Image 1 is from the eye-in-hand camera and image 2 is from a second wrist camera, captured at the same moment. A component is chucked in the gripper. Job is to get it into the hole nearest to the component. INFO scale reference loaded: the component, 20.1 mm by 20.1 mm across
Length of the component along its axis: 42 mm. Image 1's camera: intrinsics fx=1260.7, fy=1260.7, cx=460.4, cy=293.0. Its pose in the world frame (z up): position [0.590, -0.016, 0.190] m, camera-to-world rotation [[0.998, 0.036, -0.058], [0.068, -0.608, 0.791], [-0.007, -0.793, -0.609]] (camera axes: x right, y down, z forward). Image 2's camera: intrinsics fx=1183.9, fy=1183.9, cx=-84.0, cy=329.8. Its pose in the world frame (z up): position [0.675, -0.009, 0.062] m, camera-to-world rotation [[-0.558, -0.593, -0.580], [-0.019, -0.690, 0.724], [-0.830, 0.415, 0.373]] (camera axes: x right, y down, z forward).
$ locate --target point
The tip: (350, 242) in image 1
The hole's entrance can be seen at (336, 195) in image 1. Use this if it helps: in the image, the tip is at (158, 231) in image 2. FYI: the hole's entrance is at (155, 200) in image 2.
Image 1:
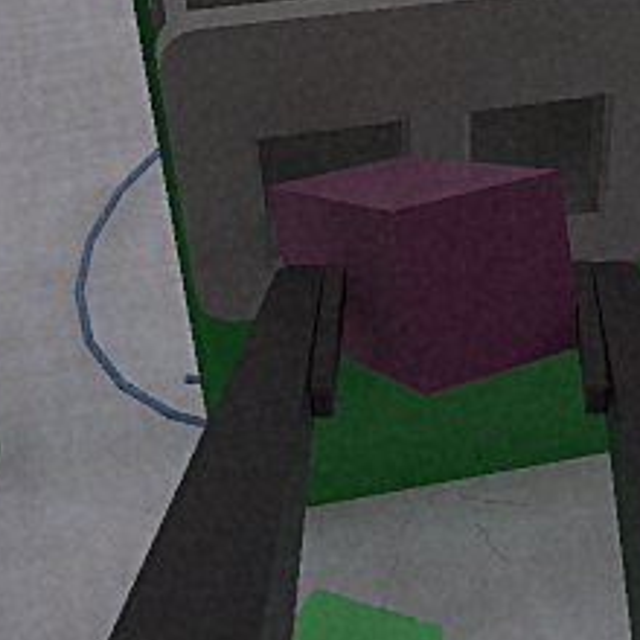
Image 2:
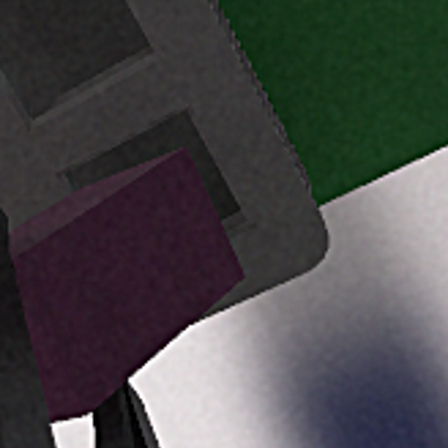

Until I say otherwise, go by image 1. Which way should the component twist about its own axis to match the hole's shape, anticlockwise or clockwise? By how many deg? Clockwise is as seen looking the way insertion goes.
0°

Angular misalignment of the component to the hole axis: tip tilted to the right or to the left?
left

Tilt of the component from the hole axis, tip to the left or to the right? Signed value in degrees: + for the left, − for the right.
18

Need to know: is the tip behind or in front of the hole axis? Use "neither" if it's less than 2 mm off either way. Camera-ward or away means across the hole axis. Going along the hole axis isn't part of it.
neither

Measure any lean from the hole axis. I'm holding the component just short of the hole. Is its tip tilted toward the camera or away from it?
Away from the camera.
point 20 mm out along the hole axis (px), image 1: (360, 275)
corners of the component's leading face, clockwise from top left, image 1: (266, 186), (403, 155), (428, 294), (296, 331)
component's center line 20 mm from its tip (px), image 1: (409, 258)
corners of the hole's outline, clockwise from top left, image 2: (63, 176), (186, 111), (248, 223), (127, 281)
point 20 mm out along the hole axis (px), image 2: (159, 255)
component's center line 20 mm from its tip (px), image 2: (85, 284)
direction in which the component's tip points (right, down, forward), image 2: [0.62, -0.41, 0.67]
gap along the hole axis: 12.1 mm
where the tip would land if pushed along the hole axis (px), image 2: (156, 199)
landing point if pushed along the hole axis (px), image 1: (336, 195)
